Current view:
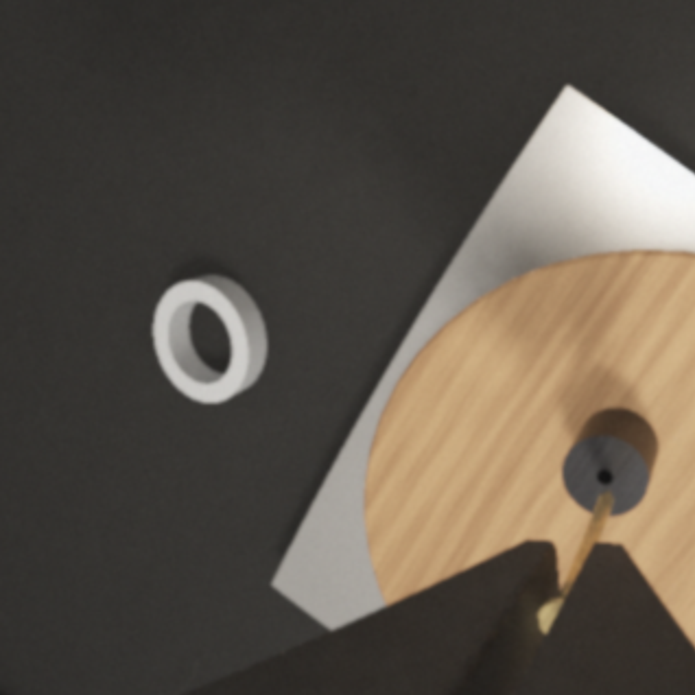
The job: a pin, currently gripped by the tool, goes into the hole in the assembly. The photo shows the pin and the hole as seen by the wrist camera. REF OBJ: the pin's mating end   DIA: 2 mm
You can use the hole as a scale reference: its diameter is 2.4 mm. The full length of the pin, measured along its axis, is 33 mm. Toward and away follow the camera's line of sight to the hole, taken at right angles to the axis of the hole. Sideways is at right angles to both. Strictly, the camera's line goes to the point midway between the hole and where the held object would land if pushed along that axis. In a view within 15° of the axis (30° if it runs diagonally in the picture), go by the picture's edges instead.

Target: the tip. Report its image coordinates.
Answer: (609, 491)
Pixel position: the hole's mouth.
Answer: (605, 477)
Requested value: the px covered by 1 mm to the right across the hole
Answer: 7.3
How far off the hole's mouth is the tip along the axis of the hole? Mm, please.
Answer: 3 mm
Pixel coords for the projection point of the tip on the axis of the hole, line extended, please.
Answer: (601, 484)
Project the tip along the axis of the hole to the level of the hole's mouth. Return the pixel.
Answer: (612, 483)
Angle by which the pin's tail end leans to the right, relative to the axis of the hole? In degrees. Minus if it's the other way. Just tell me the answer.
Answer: 0
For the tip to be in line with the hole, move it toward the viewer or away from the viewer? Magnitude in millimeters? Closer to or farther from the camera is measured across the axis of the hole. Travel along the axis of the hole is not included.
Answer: 0 mm
